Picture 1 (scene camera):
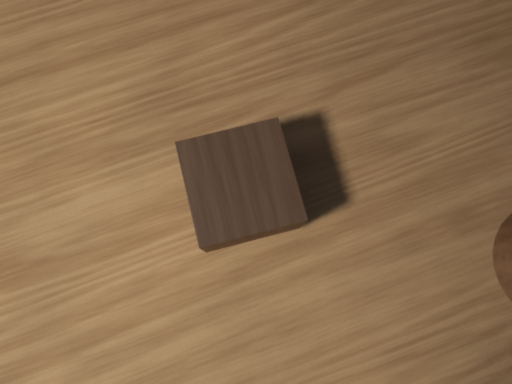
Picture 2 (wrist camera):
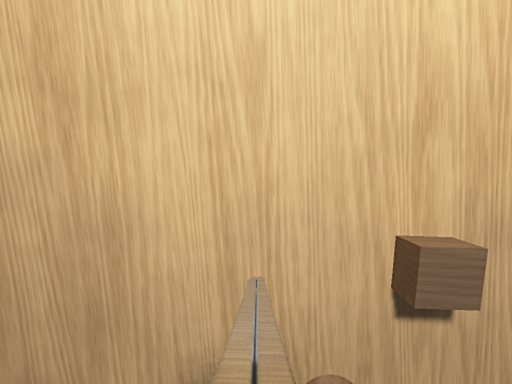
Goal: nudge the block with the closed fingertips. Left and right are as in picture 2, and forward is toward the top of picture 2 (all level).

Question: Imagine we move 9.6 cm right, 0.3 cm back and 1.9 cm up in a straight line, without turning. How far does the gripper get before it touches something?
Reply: All the way
